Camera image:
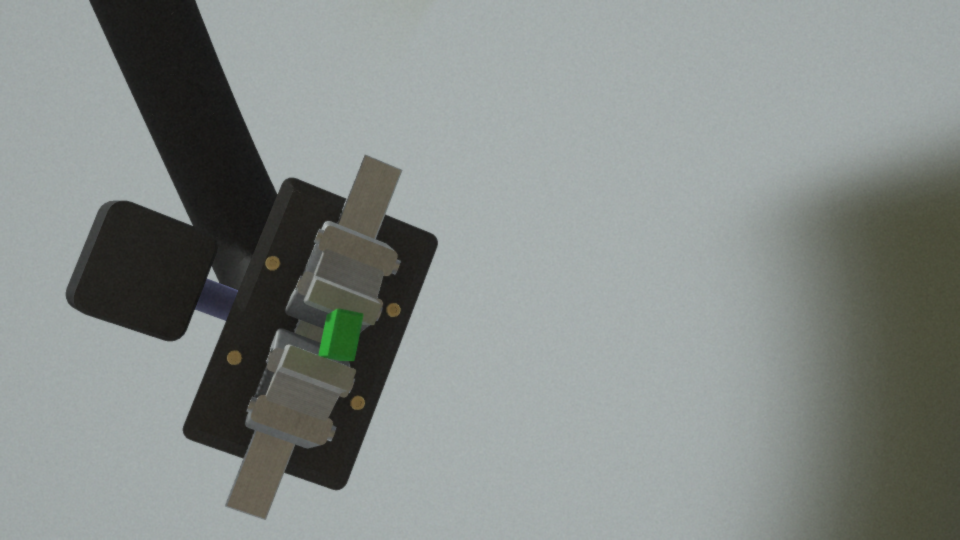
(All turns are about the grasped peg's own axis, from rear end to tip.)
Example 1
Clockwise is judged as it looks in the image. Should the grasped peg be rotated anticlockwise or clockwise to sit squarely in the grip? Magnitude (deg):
9° clockwise
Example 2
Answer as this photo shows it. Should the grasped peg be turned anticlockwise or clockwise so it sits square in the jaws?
Clockwise
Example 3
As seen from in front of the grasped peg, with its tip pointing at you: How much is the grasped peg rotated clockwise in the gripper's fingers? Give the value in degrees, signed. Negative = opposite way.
-9
